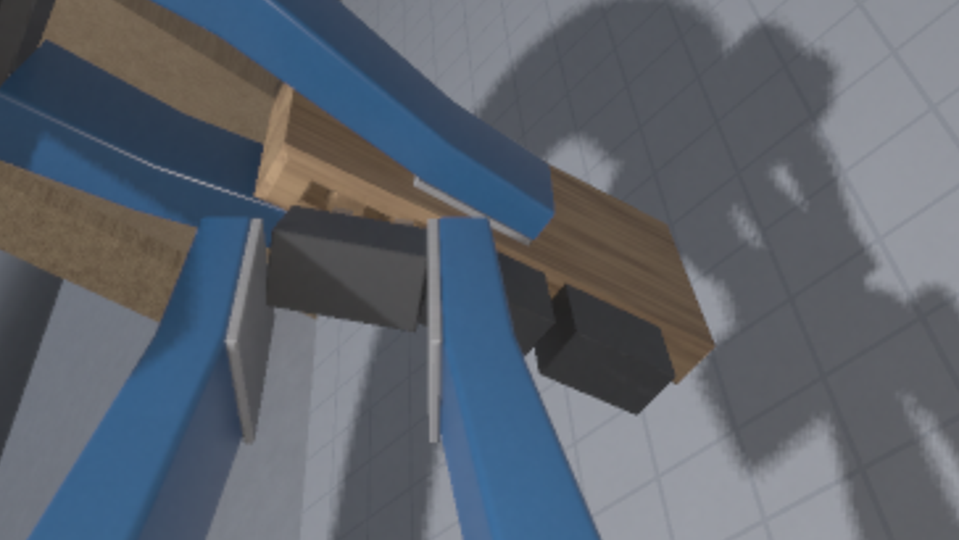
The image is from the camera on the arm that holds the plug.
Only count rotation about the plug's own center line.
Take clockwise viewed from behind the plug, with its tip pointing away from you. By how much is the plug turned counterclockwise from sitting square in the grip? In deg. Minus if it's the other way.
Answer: -9
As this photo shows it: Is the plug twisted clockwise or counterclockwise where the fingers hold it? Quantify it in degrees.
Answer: Clockwise, 9°
